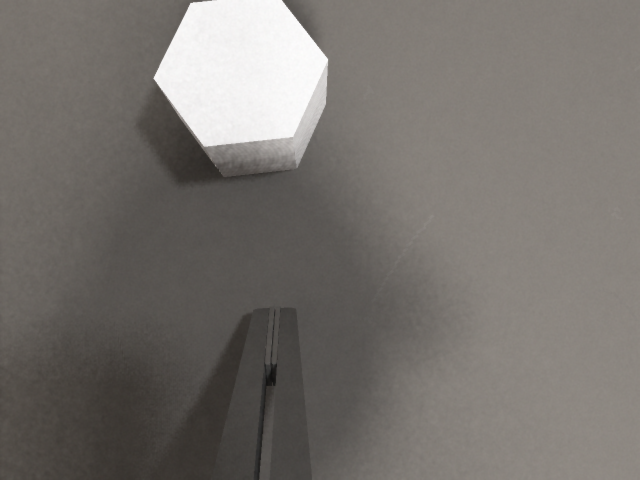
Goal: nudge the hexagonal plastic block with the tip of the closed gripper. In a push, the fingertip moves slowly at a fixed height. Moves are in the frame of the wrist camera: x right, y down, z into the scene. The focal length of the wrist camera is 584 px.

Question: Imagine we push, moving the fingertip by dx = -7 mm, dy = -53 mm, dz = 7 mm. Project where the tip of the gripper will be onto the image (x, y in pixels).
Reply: [252, 113]

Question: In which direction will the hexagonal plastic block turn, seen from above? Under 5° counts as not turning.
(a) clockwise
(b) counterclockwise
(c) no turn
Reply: c
